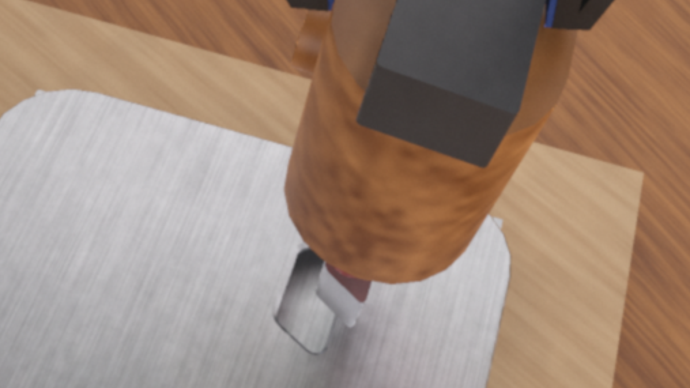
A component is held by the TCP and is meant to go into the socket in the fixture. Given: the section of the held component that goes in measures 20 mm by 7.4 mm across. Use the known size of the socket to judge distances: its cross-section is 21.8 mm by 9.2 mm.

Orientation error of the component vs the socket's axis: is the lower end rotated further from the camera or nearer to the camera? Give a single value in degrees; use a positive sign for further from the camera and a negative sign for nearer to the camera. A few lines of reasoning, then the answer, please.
Lower end at (346, 268)
50 mm back along its center line: (425, 85)
If it were straight, that would be at (382, 70)
The difference has a component of 6.1 px nearer to the camera
At about 6.46 px/mm, that's 6.1 / 6.46 = 0.9 mm
Its tail end leans asin(0.9 / 50) = 1° that way, so its lower end points further from the camera
Answer: 1
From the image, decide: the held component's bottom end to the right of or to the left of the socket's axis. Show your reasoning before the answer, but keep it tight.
Lower end at (346, 268), socket at (313, 288)
Gap along the axis ≈ 10.5 mm
Pushed straight in, it lands at (341, 298)
Its miss has a component of 28.3 px to the right
Scale that way ≈ 6.0 px/mm
Offset = 28.3 / 6.0 = 4.7 mm
Answer: Right
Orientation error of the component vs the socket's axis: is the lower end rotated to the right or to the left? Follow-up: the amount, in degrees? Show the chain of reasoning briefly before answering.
Lower end at (346, 268)
50 mm back along its center line: (425, 85)
If it were straight, that would be at (382, 70)
The difference has a component of 45.2 px to the right
At about 8.27 px/mm, that's 45.2 / 8.27 = 5.5 mm
Its tail end leans asin(5.5 / 50) = 6° that way, so its lower end points to the left
Answer: Left, 6°
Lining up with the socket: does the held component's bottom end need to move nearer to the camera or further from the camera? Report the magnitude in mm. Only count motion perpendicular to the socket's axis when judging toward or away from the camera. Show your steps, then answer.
Lower end at (346, 268), socket at (313, 288)
Gap along the axis ≈ 10.5 mm
Pushed straight in, it lands at (341, 298)
Its miss has a component of 6.0 px nearer to the camera
Scale that way ≈ 5.34 px/mm
Offset = 6.0 / 5.34 = 1.1 mm
Answer: Further, 1.1 mm
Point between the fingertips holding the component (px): (441, 3)
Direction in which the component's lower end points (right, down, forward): [-0.25, 0.49, 0.83]
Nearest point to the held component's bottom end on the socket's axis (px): (318, 257)
